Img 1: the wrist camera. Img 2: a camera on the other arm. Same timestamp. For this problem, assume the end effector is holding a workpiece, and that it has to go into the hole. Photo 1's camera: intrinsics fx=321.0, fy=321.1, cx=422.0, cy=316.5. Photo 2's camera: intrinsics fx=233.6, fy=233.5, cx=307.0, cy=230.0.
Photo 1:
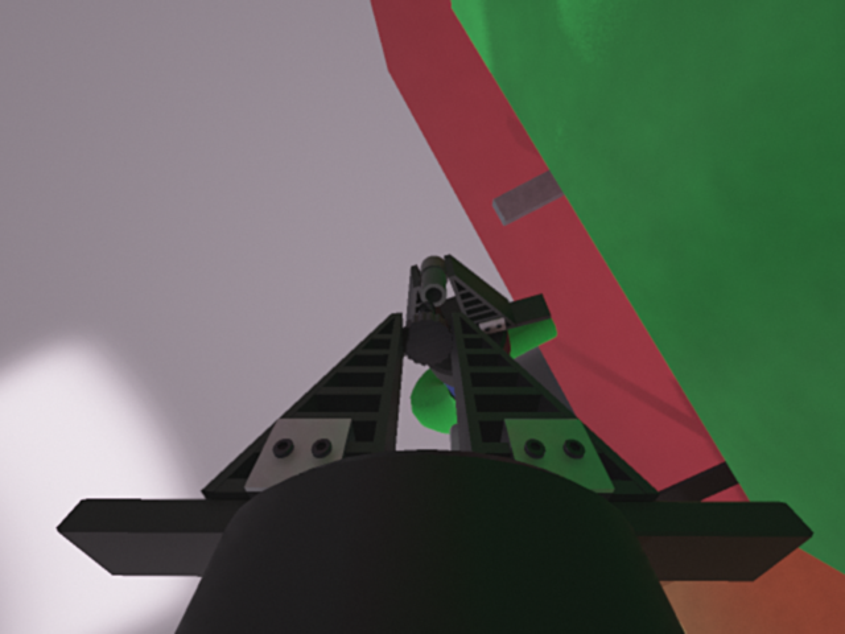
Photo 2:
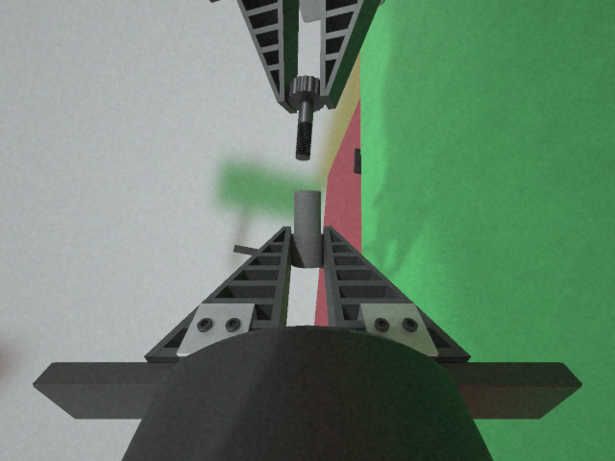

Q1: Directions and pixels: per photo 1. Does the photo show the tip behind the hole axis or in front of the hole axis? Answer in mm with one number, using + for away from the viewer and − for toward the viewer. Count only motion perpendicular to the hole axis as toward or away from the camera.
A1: -1.0

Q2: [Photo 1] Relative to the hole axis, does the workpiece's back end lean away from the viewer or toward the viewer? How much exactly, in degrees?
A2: toward, 9°

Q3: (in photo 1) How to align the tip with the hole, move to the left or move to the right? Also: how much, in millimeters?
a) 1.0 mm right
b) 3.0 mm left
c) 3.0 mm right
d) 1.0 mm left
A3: c

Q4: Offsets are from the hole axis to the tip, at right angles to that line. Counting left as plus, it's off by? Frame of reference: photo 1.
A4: 3.0 mm

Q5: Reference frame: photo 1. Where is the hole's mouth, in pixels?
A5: (433, 295)

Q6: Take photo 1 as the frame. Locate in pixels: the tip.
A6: (427, 308)

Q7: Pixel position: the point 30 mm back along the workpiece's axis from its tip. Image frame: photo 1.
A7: (427, 335)

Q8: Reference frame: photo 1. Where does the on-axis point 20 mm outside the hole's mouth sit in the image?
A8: (433, 314)

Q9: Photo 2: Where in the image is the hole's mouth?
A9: (307, 191)

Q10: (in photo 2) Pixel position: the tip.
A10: (302, 158)

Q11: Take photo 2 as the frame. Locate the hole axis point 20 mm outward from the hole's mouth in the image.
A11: (307, 151)

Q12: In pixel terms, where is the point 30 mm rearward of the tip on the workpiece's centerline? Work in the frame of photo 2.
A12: (306, 101)

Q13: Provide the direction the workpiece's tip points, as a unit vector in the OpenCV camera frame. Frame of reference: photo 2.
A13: [-0.07, 1.00, -0.05]

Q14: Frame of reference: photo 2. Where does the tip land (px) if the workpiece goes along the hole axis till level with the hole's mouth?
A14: (302, 191)

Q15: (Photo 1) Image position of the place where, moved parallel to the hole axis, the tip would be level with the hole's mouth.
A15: (427, 293)

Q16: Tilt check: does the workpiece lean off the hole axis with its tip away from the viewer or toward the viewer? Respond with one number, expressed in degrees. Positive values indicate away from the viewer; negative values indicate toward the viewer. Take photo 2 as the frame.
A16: -8

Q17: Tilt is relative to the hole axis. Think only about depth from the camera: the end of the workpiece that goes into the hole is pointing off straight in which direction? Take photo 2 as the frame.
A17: Toward the camera
